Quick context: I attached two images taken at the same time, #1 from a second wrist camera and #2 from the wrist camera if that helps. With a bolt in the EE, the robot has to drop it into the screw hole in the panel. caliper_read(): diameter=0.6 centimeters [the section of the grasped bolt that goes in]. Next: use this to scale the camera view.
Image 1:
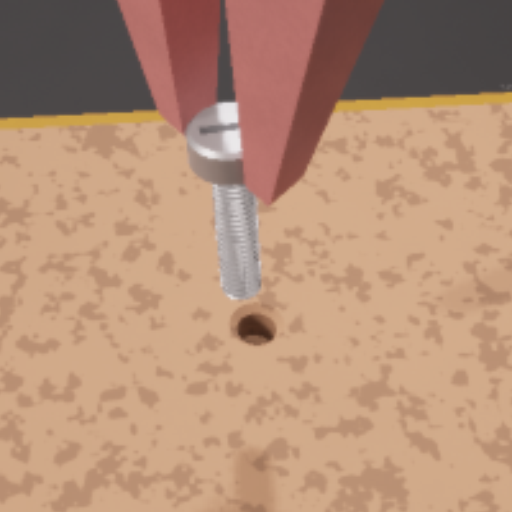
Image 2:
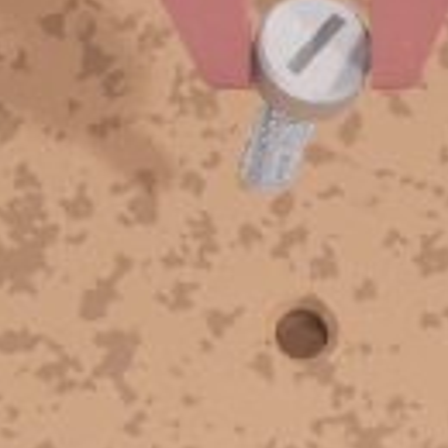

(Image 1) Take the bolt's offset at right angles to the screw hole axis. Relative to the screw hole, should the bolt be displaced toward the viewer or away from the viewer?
Away from the viewer
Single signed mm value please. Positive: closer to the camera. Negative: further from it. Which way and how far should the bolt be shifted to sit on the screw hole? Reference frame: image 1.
-11
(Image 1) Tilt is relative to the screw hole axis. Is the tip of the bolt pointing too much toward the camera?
Yes
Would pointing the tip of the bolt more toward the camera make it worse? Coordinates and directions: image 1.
Yes
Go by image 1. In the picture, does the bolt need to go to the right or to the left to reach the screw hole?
It needs to go to the right.
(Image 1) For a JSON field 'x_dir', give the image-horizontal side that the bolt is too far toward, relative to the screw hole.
left
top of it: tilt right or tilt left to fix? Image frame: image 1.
right
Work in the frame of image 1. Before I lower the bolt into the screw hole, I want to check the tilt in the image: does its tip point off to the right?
Yes
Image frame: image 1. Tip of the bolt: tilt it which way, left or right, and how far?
7° to the left
